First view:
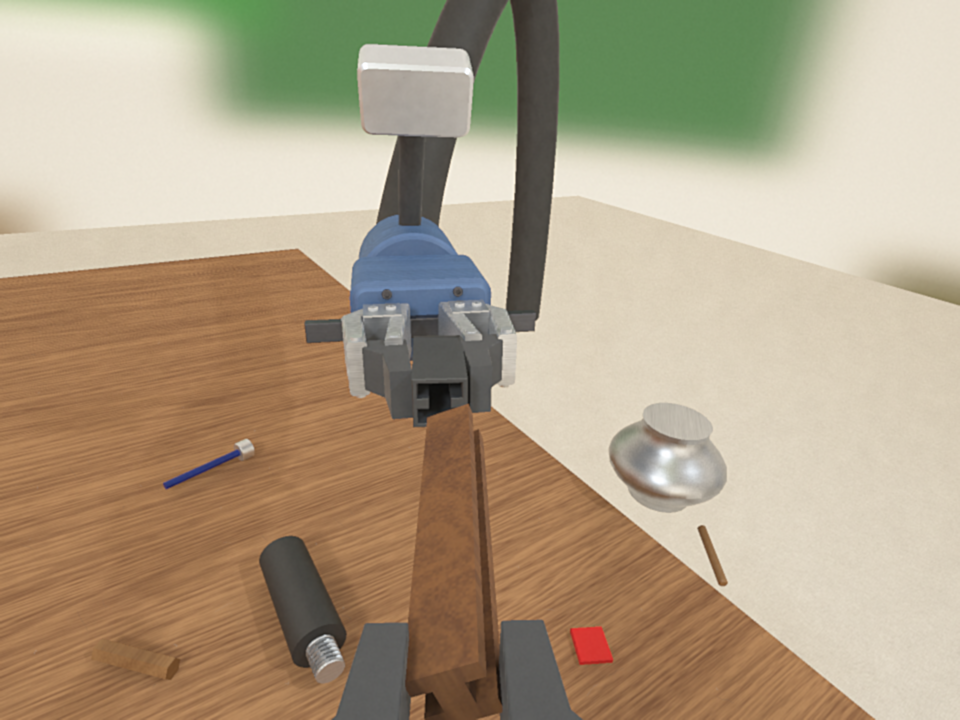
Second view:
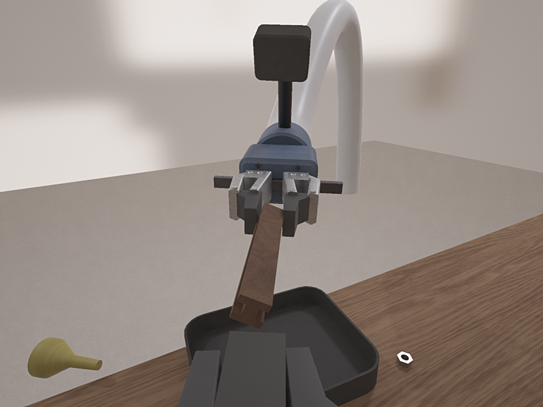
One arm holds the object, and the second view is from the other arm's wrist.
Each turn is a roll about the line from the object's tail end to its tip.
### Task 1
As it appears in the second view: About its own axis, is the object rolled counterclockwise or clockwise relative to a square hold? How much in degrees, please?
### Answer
Clockwise, 21°

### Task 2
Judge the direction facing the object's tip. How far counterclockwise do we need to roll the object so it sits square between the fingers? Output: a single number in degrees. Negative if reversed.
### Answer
21

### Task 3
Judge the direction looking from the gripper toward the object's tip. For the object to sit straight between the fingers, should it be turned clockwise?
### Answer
Yes

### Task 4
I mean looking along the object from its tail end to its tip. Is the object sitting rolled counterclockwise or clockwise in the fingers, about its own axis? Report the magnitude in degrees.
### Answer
Counterclockwise, 21°
